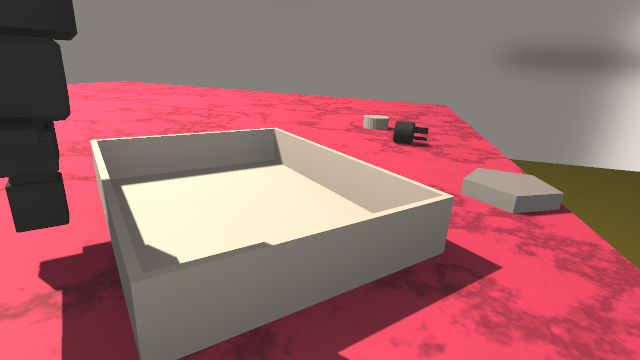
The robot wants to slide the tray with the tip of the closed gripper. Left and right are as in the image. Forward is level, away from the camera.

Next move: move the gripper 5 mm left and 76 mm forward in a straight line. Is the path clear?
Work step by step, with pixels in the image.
Path of the gripper's tip: (44, 222) to (117, 175)
Height above the table: 19 mm to 19 mm
After 33 mm, a finger hits the tray at (102, 194).
Answer: No.
